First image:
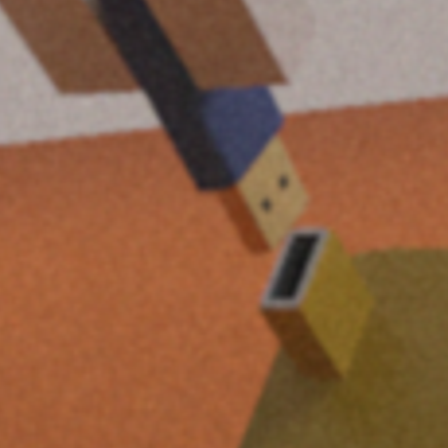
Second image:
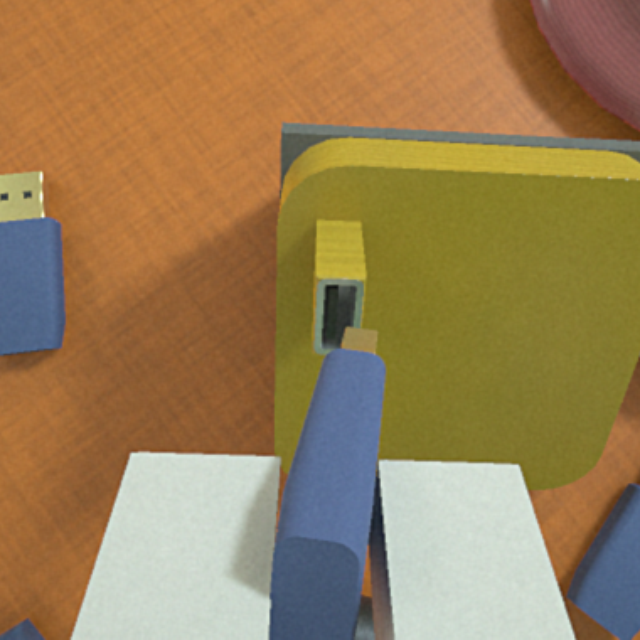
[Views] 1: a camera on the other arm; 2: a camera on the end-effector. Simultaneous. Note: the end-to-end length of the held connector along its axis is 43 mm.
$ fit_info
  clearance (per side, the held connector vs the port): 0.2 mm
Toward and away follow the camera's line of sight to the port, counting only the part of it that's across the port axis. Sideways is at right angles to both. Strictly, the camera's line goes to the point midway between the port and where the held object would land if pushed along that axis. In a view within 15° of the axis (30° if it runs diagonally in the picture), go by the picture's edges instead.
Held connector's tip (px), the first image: (280, 229)
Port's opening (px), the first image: (294, 267)
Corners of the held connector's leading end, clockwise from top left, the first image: (286, 205), (311, 201), (273, 253), (249, 257)
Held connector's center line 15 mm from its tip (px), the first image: (232, 138)
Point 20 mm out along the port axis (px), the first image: (237, 172)
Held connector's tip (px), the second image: (357, 367)
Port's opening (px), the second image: (338, 318)
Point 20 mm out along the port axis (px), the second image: (341, 415)
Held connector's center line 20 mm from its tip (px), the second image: (342, 450)
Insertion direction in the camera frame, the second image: [-0.04, -0.50, 0.86]
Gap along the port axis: 9.6 mm
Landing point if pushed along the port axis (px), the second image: (354, 324)
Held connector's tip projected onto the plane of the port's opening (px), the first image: (306, 273)

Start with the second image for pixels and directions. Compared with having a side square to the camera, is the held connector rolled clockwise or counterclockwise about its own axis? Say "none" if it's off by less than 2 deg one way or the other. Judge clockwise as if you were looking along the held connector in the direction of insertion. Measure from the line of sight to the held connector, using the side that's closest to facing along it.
Counterclockwise

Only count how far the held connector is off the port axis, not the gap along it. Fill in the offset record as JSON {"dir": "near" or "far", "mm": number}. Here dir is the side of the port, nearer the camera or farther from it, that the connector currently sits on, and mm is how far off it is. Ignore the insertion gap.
{"dir": "far", "mm": 1.4}

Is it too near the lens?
No

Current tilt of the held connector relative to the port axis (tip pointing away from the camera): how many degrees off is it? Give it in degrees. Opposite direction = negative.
15

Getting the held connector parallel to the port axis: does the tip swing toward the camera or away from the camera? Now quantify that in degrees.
Toward, 15 deg

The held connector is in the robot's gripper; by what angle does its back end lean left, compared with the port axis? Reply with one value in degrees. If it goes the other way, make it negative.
7

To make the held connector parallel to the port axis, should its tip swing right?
No
